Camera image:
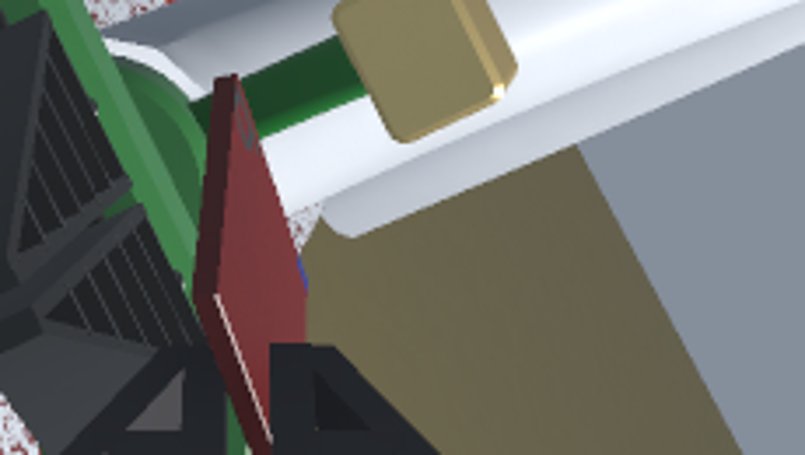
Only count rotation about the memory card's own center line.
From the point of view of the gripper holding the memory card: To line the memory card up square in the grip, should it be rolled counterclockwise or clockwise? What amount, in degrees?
clockwise, 16 degrees
